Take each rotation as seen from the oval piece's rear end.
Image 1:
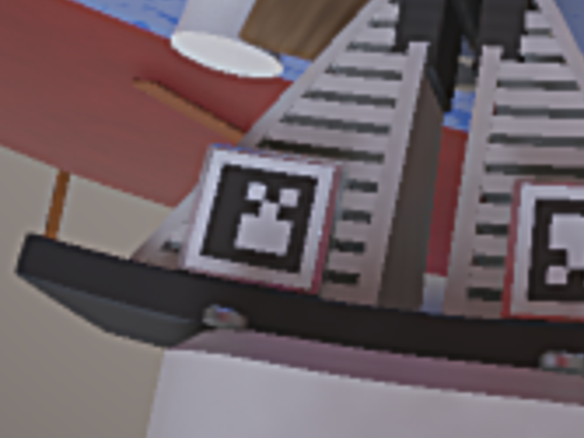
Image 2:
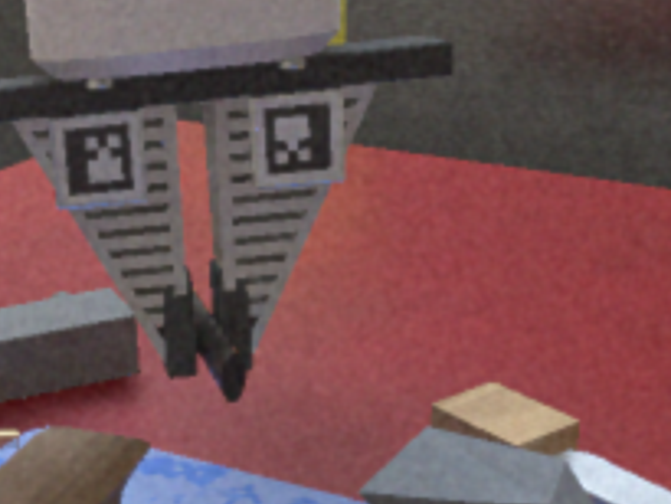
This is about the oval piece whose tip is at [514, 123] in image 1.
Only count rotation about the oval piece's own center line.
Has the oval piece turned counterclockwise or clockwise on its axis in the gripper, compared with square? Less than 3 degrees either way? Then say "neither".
counterclockwise

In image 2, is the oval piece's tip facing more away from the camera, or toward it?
toward

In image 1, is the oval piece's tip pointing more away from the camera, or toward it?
away
